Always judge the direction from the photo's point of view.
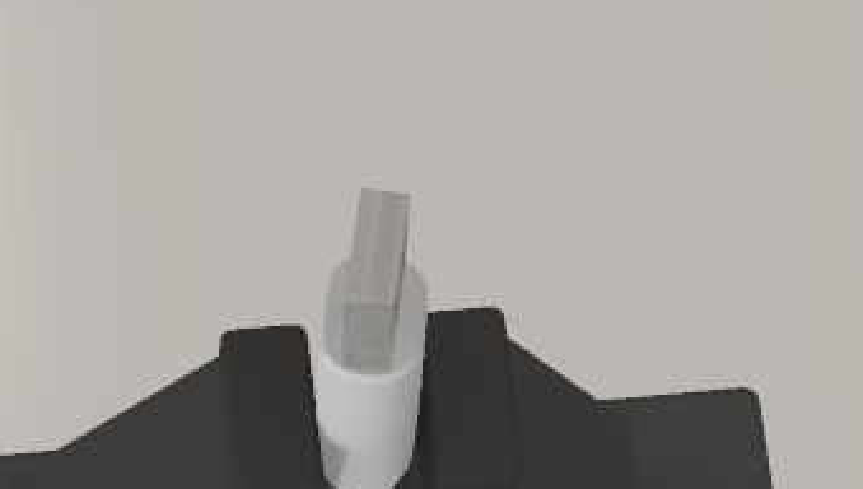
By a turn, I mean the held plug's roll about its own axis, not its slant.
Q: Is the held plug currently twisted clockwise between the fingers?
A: Yes
